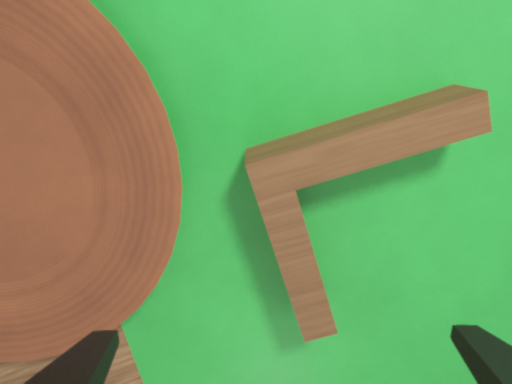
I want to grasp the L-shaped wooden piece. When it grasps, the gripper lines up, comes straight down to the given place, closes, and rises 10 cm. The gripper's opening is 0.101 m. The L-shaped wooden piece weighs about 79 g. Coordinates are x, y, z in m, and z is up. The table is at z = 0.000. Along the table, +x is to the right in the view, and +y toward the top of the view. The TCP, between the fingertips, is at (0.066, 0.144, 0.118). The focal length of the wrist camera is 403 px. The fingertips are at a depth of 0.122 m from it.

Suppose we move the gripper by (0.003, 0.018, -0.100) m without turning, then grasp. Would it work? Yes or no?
Yes
